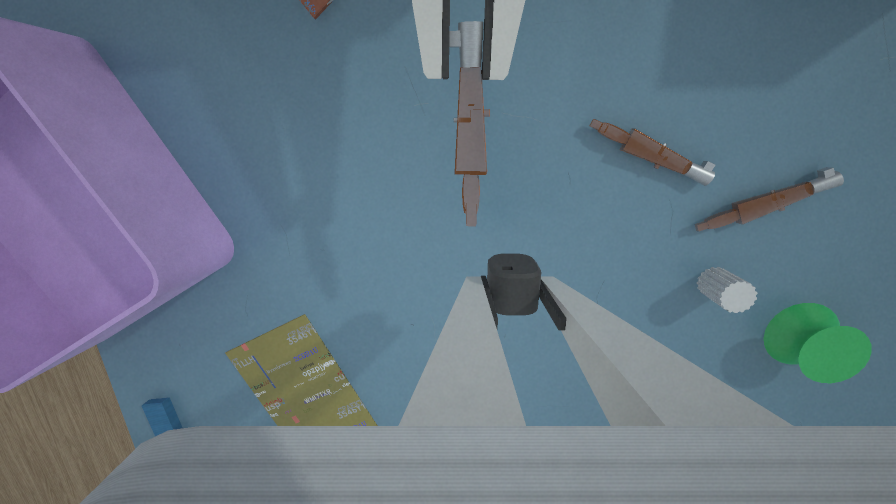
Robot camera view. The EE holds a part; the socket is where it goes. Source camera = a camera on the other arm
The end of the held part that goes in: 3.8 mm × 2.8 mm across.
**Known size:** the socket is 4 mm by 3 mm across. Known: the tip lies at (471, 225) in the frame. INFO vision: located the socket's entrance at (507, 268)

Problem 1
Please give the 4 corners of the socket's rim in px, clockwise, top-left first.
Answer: (501, 266), (512, 266), (513, 269), (502, 269)
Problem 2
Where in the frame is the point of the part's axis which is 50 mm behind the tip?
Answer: (470, 79)
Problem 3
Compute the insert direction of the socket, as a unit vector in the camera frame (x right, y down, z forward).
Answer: [0.00, 0.93, 0.37]
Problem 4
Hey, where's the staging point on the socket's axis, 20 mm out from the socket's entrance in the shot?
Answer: (510, 214)
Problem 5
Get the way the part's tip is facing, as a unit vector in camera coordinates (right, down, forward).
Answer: [0.03, 0.91, 0.42]
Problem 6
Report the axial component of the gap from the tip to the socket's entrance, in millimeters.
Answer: 12.8 mm
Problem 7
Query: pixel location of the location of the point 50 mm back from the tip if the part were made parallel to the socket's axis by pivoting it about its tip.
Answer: (474, 79)
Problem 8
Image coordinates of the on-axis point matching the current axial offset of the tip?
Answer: (509, 234)
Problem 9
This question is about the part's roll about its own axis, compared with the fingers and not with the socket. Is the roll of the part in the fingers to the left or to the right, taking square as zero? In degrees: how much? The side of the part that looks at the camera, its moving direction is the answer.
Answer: Unclear from this view: somewhere between 47° left and 0°. A closer look or another angle would help.
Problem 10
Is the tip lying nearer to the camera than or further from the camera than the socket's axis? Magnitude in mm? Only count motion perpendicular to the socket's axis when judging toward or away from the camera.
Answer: further, 9.6 mm
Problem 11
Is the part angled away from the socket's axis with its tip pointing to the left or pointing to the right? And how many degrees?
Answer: right, 1°
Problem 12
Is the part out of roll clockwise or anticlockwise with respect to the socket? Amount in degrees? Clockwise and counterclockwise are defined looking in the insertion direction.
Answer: Hard to tell from this view: probably between 18° clockwise and 29° anticlockwise. A closer look or another angle would help.
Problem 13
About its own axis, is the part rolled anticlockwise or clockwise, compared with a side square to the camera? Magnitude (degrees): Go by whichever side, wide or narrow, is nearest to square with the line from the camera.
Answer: Unclear from this view: probably between 30° clockwise and 17° anticlockwise. A closer look or another angle would help.
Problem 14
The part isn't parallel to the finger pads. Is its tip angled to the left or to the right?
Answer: right
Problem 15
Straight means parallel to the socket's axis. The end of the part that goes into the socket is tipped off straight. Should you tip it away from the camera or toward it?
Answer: toward
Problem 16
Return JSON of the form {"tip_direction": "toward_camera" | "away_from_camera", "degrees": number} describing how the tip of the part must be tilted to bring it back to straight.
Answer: {"tip_direction": "toward_camera", "degrees": 3}
